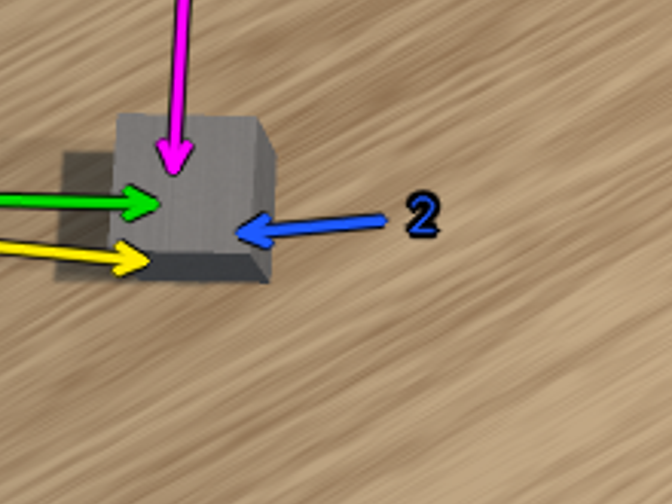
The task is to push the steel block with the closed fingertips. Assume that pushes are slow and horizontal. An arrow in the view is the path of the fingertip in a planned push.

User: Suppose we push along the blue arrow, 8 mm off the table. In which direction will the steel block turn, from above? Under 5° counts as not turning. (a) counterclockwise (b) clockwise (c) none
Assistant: b
